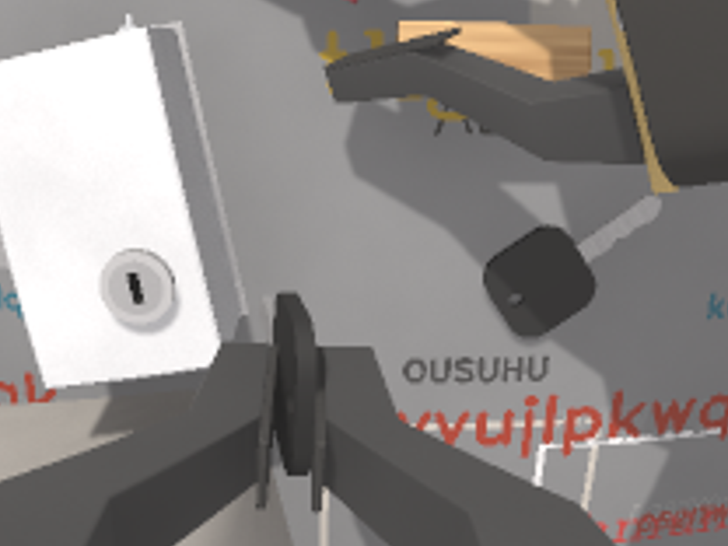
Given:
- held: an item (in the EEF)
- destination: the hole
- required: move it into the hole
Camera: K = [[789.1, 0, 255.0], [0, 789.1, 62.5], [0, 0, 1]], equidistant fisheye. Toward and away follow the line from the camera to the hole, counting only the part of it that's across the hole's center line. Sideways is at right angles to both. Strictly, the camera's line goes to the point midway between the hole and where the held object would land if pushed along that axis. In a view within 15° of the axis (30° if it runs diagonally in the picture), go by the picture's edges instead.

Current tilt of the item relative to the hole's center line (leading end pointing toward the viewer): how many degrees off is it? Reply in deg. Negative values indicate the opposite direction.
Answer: -4.7
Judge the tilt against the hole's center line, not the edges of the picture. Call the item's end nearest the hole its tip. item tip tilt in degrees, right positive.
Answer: -8.6
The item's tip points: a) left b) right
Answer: a
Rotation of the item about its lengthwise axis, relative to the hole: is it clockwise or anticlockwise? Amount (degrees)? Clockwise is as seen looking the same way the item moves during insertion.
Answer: Hard to tell from this view: probably between 37.0° clockwise and 7.0° clockwise. I'd look again from closer, or from another side.
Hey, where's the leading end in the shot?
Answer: [264, 306]
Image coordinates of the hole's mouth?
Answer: [135, 288]
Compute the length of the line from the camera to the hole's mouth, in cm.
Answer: 18.0 cm
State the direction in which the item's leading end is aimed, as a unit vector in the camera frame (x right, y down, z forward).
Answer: [-0.10, -0.01, 0.99]
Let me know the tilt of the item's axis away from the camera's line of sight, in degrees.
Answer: 19.5
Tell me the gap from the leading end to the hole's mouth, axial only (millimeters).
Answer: 7.8
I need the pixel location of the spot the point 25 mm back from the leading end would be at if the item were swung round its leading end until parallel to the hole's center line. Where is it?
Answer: [256, 351]
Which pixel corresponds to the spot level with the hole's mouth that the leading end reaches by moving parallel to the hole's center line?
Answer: [266, 294]
